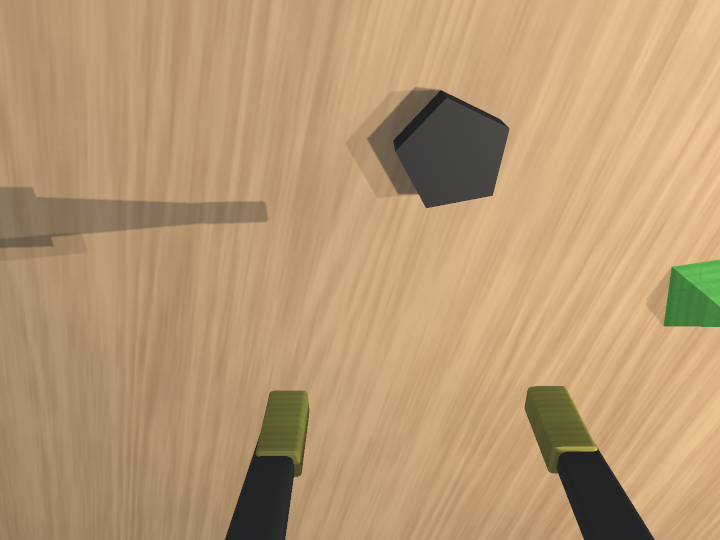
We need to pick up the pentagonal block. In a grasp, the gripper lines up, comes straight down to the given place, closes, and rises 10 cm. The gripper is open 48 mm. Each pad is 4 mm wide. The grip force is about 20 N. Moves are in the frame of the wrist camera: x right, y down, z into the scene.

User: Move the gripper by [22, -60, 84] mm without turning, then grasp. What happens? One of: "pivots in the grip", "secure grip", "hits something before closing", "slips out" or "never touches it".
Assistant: secure grip
